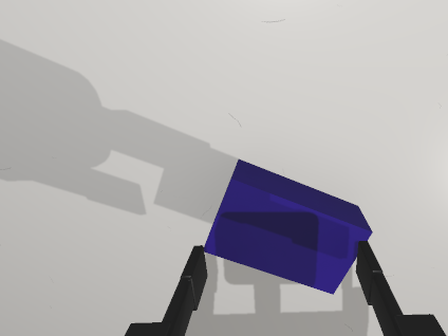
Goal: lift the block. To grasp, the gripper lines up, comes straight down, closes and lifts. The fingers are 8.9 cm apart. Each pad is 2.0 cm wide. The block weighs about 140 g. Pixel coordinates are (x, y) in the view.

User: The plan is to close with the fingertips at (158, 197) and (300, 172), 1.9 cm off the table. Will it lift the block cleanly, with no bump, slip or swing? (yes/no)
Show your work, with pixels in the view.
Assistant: Way in: clear.
The fingers overlap it by 1.5 cm from their tips.
They meet a corner or a slope.
That's too steep for friction to hold.
Answer: no
